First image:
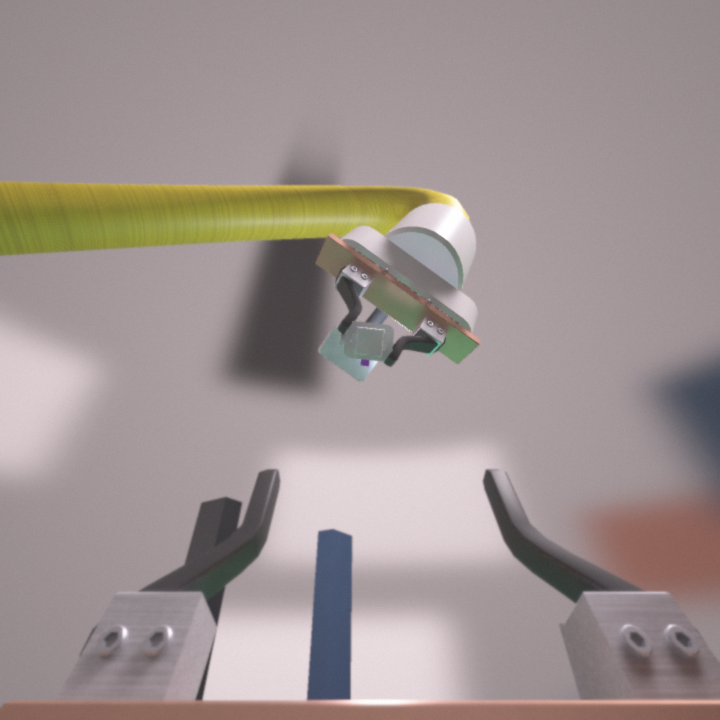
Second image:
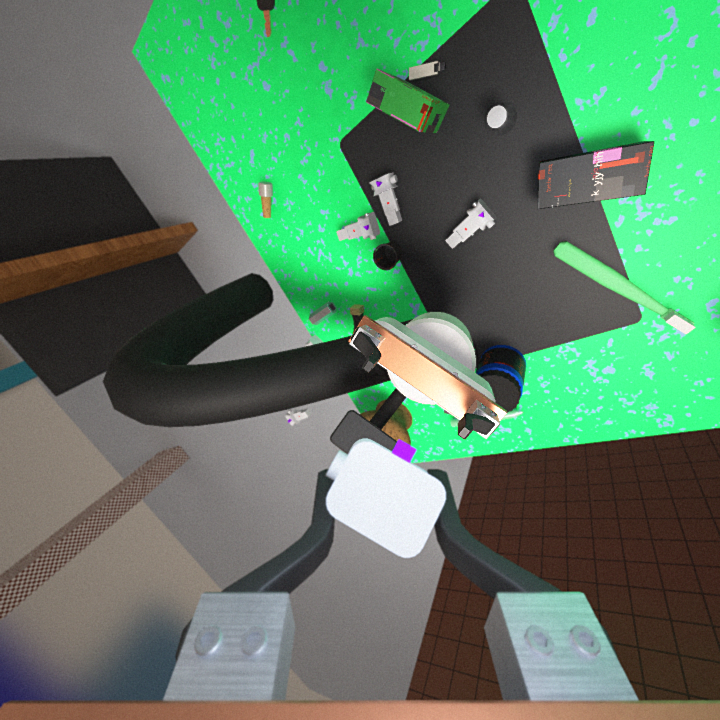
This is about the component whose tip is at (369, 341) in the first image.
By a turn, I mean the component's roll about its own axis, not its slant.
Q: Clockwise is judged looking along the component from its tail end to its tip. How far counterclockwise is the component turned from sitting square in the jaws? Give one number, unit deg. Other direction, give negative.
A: -29
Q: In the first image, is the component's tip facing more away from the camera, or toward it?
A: Toward
